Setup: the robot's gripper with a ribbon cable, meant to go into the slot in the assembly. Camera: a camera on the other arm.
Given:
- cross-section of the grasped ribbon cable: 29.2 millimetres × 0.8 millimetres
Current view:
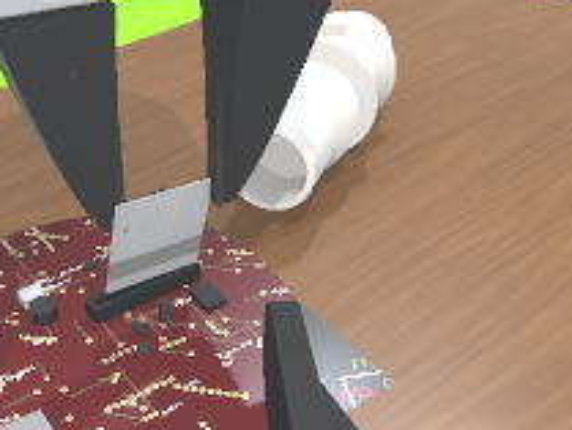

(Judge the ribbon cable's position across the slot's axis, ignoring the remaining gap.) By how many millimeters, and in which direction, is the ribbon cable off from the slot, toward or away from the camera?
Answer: 4.6 mm toward the camera
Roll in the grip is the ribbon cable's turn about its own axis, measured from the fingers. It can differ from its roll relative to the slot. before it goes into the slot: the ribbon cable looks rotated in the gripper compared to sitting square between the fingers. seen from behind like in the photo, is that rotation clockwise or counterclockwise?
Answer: counterclockwise
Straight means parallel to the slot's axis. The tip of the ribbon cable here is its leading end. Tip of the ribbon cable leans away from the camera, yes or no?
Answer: Yes
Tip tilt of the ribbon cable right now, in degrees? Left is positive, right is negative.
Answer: +10°
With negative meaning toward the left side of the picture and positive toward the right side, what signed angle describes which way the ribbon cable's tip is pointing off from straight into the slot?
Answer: -10°
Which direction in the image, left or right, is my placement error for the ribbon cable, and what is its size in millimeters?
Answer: Right, 2.4 mm
